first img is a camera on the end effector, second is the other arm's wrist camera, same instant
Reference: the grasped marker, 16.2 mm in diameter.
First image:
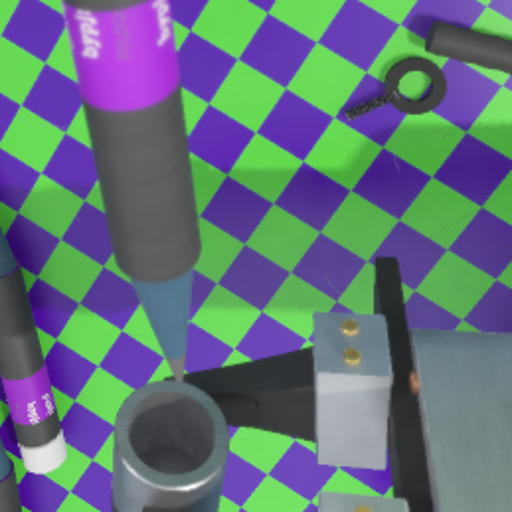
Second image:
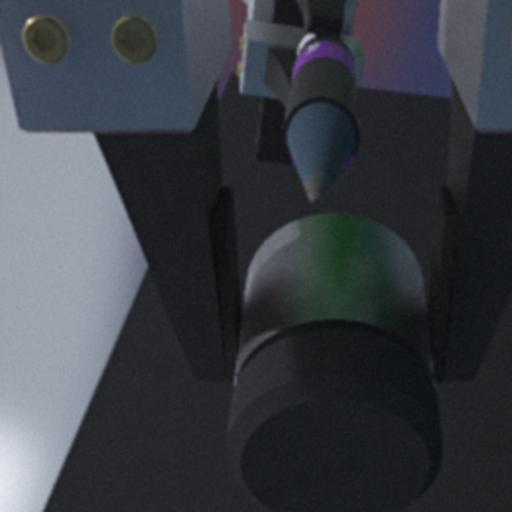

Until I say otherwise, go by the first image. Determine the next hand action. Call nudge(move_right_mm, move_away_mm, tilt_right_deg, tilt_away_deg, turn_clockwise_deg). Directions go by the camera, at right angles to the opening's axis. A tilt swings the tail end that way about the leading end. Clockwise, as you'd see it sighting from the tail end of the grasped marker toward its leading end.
nudge(-0.5, 3.1, 10, -1, 0)
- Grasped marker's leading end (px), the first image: (179, 378)
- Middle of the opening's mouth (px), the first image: (171, 431)
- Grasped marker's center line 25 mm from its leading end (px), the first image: (165, 297)
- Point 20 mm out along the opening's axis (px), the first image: (176, 378)
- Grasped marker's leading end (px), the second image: (316, 203)
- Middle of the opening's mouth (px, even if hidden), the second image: (334, 290)
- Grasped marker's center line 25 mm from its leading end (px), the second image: (319, 157)
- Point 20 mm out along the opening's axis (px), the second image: (334, 220)
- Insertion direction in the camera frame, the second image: [0.00, 0.72, -0.69]
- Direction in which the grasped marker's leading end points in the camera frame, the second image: [-0.01, 0.60, -0.80]
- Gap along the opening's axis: 24.6 mm
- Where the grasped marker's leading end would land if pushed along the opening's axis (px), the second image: (314, 287)
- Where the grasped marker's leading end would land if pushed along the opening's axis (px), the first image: (172, 444)
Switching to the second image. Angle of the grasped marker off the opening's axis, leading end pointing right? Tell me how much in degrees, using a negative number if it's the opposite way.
-1
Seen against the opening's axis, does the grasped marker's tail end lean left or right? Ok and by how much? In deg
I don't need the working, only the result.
1° right
